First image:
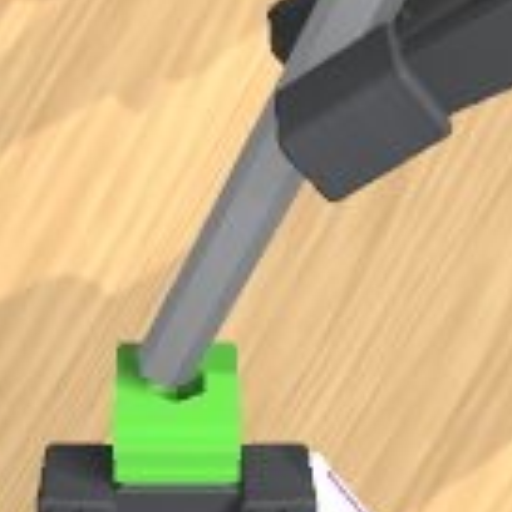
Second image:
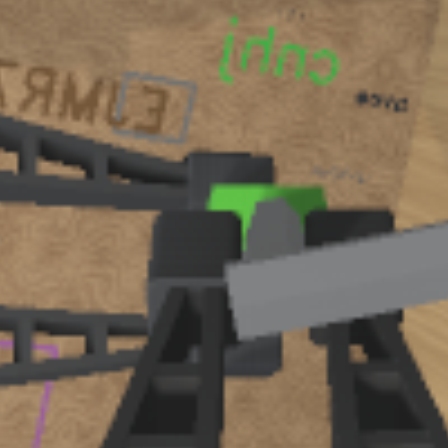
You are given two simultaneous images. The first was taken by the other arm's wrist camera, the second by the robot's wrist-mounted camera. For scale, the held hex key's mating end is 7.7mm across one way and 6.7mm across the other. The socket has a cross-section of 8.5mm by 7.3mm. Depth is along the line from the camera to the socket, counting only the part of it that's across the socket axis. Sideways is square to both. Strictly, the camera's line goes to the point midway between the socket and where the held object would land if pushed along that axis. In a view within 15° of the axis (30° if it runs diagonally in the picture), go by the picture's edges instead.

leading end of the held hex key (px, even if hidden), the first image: [162, 368]
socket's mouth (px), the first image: [176, 381]
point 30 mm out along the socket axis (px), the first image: [176, 180]
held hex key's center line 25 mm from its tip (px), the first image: [237, 231]
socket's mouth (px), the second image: [272, 236]
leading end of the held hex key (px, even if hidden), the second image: [273, 220]
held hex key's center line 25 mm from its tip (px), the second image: [273, 235]
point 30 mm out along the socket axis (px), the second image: [305, 175]
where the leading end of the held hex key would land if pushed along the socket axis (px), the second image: [271, 224]
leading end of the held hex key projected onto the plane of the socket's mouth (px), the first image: [162, 381]
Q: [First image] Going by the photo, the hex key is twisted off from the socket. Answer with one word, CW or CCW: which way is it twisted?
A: CCW
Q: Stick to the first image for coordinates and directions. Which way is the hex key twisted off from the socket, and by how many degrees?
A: Counterclockwise, 9.7°
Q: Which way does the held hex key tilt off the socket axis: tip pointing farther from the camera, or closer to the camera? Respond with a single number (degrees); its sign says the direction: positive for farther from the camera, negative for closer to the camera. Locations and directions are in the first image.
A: 9.3
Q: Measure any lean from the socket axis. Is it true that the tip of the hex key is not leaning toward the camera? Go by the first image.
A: Yes
